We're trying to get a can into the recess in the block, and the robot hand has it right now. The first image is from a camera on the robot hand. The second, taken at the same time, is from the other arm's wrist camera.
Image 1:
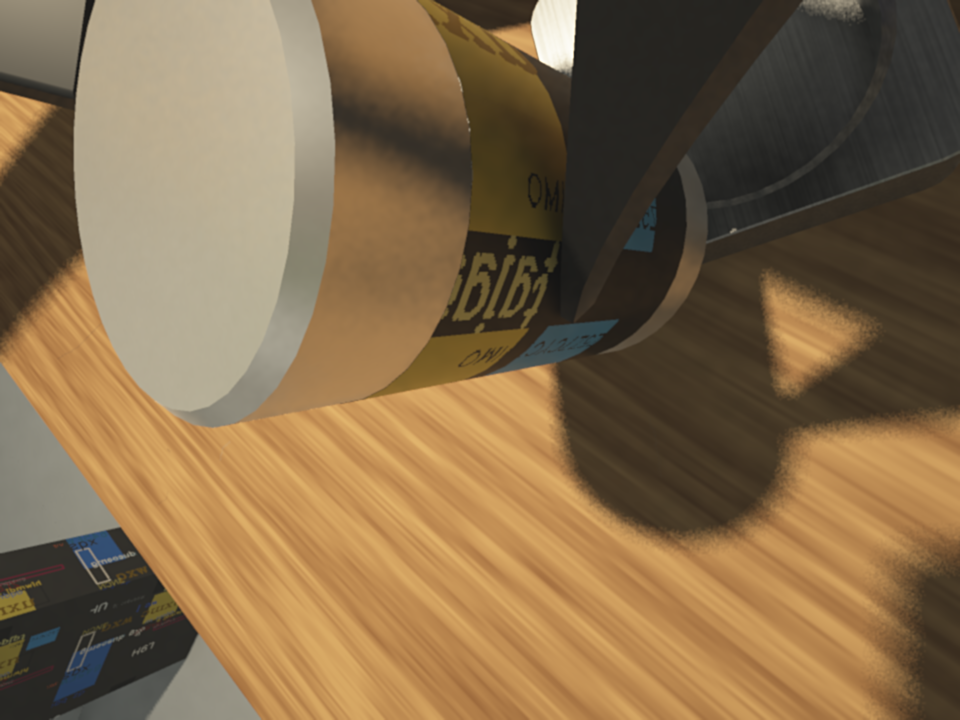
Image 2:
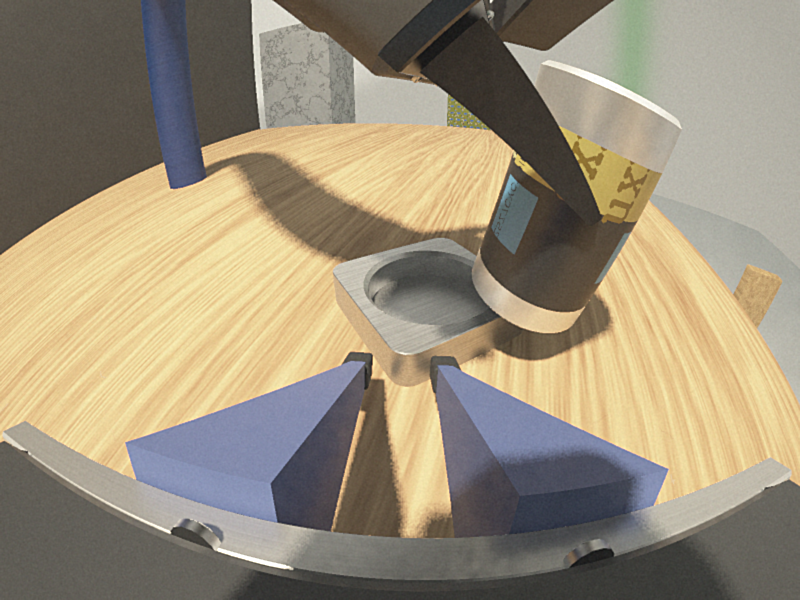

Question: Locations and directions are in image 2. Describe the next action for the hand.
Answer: Tilt the can's top 11° to the left and 5° away from the viewer, pivoting on its lower end. Shift the can 41.8 mm to the left and 3.7 mm away from the viewer. Then slide it straight in.
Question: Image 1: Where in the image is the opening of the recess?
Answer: [715, 61]
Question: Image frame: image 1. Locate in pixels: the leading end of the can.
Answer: [592, 237]
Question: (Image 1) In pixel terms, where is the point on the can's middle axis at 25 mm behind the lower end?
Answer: [526, 228]
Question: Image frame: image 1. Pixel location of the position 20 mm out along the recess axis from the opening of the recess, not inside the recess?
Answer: [700, 6]
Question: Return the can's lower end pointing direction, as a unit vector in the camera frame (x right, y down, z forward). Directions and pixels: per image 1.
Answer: [0.63, -0.10, 0.77]
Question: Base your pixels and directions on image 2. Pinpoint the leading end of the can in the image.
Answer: [525, 291]
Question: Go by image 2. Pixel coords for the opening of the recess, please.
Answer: [430, 281]
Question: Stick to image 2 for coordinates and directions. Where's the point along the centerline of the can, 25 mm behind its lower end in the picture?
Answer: [549, 243]
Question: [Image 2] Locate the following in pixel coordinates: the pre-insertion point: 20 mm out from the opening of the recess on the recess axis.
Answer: [432, 241]
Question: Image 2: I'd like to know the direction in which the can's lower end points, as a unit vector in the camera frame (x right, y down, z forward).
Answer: [-0.16, 0.71, 0.68]
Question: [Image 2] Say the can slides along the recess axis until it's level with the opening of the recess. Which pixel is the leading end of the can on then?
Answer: [522, 300]
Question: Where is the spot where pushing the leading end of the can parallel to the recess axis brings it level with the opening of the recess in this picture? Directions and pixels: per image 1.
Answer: [599, 242]
